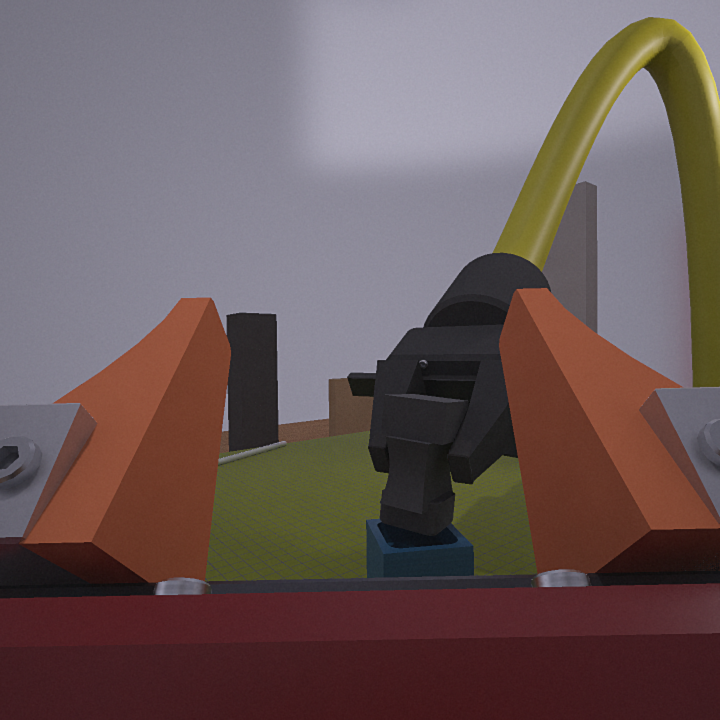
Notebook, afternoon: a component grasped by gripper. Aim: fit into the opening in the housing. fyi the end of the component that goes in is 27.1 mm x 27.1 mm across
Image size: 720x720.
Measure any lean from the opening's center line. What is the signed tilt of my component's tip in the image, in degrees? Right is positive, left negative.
-6°

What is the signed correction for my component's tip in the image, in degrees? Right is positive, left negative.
6°

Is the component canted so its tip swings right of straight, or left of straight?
Left

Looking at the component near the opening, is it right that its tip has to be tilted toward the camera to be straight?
No

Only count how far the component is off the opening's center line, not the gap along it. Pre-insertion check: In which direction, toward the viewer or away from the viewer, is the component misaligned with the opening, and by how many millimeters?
Away from the viewer, 3 mm
